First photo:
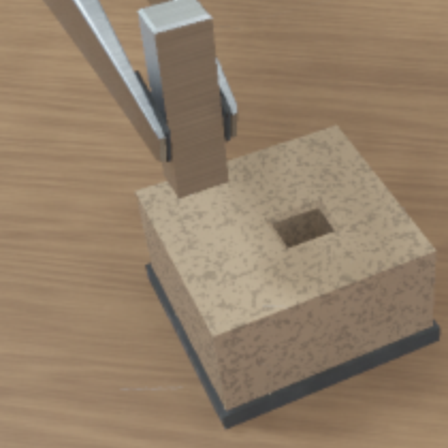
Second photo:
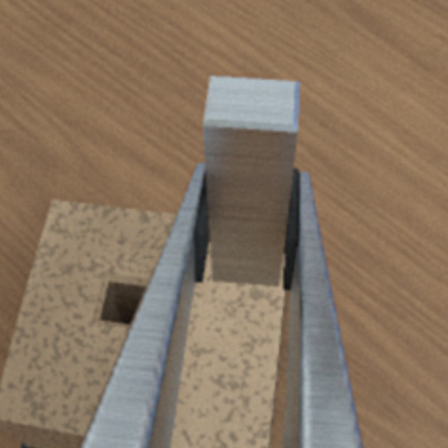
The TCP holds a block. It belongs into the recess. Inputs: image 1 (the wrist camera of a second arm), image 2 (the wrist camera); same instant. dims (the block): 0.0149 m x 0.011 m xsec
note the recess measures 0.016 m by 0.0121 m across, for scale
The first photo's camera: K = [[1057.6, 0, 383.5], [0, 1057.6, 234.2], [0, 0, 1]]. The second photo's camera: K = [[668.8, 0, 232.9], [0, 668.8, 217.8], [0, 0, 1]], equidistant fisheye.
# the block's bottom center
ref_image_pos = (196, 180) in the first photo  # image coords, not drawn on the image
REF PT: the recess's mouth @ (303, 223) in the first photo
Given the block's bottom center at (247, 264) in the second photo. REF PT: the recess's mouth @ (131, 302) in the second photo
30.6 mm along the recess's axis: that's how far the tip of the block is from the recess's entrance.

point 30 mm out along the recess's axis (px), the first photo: (297, 149)
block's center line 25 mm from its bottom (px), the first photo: (187, 109)
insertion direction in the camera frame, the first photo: [0.00, 0.71, 0.70]
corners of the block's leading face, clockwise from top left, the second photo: (220, 244), (278, 248), (275, 284), (216, 280)
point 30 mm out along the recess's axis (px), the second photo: (116, 249)
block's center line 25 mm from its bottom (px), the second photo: (249, 203)
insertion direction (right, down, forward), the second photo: [-0.02, 0.52, 0.85]
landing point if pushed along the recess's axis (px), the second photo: (243, 316)
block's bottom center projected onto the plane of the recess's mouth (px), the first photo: (209, 257)
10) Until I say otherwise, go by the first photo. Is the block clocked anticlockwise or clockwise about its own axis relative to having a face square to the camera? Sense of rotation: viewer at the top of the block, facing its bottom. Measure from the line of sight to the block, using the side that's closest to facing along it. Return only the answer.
anticlockwise
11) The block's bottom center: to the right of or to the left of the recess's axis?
left
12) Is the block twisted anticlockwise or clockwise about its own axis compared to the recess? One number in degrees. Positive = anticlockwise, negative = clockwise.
2
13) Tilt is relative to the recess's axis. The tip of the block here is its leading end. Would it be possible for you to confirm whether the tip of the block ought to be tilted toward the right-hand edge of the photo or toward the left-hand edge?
It ought to be tilted toward the right-hand edge.
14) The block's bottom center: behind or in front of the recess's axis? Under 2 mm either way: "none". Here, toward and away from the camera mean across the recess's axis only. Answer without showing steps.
in front
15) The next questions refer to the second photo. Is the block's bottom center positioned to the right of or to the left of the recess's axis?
right
